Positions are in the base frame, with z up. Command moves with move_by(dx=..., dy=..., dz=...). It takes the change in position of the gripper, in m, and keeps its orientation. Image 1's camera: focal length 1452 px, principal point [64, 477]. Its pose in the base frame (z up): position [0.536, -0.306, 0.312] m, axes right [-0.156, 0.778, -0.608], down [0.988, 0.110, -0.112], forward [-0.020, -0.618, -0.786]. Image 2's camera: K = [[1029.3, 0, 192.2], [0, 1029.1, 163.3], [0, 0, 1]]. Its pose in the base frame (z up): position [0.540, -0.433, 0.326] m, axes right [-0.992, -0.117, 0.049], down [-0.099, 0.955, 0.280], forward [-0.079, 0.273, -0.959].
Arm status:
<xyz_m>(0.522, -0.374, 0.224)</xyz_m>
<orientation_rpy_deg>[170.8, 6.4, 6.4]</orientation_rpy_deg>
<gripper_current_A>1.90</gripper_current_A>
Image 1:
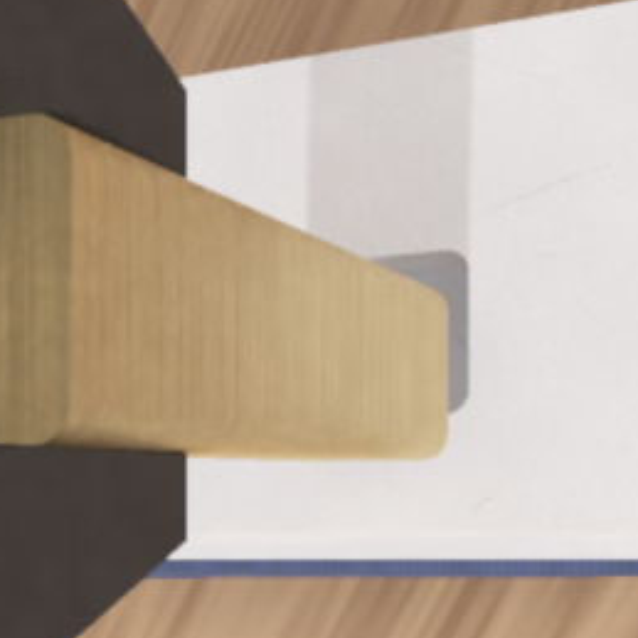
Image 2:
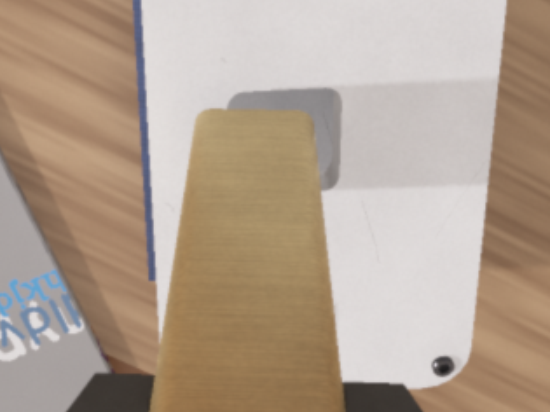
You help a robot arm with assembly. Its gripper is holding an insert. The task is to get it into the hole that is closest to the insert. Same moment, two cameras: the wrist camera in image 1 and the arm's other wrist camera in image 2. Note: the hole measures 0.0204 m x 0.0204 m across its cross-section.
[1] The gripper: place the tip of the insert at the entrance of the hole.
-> move_by(dx=-0.006, dy=-0.002, dz=-0.009)
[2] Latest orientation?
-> [170.8, 6.4, 6.4]
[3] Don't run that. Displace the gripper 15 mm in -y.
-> move_by(dx=0.000, dy=-0.015, dz=0.000)
